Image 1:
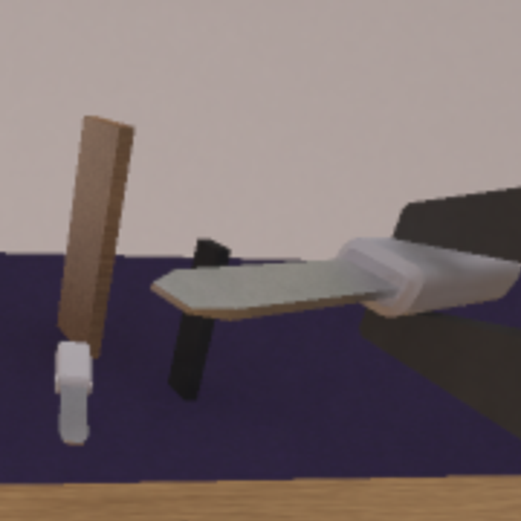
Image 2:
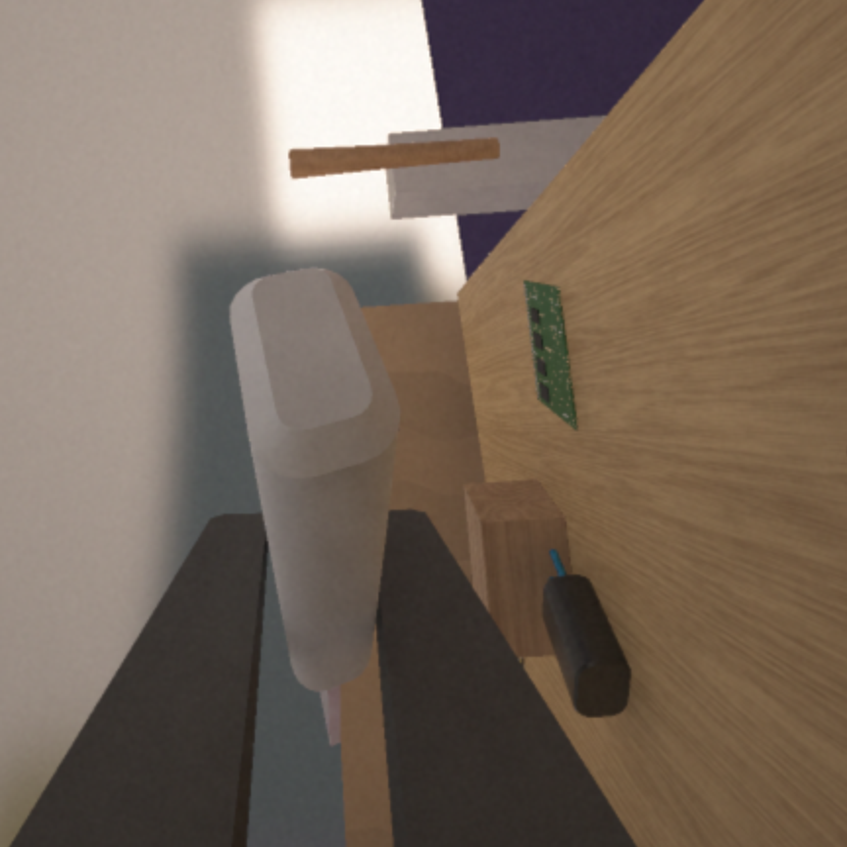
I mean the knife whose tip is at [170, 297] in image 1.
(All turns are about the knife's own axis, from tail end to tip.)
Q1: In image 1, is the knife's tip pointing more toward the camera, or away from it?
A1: toward

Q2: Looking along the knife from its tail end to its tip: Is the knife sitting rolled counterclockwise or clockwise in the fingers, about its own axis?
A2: counterclockwise
